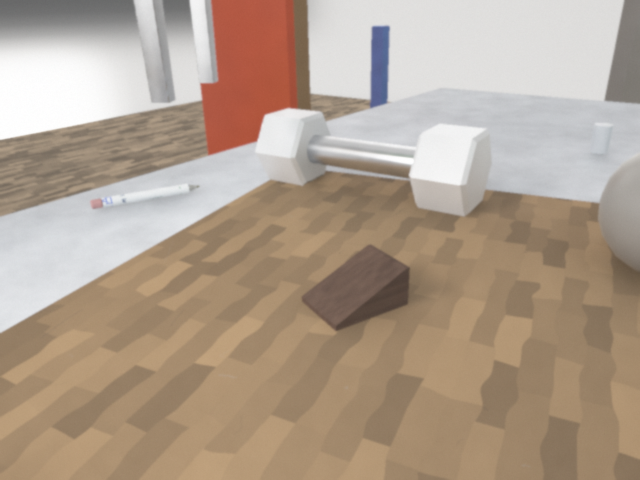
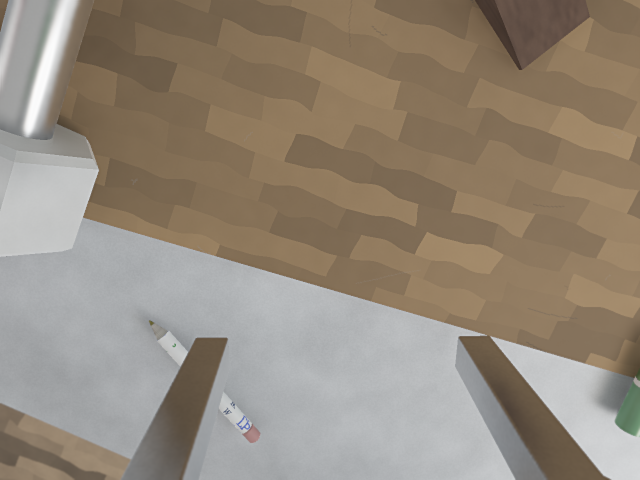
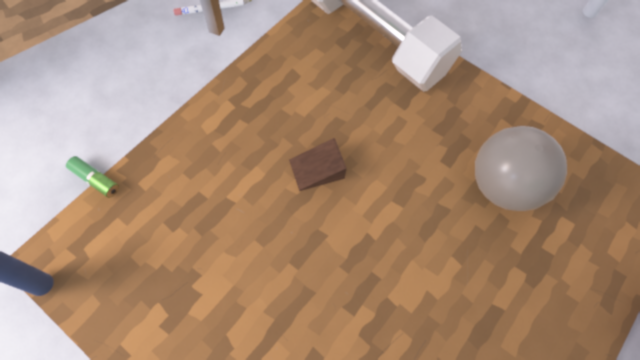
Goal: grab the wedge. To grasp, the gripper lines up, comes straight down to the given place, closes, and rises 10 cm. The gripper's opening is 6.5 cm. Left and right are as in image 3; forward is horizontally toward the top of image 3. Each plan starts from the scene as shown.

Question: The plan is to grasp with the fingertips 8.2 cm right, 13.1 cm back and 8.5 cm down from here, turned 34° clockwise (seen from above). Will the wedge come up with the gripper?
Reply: No.

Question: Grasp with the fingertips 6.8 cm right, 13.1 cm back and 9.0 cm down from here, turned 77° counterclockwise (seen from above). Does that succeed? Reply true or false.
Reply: false

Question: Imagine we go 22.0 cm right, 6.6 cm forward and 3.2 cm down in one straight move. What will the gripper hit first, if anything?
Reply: Nothing

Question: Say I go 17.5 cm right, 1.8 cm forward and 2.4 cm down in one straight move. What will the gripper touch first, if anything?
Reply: Nothing
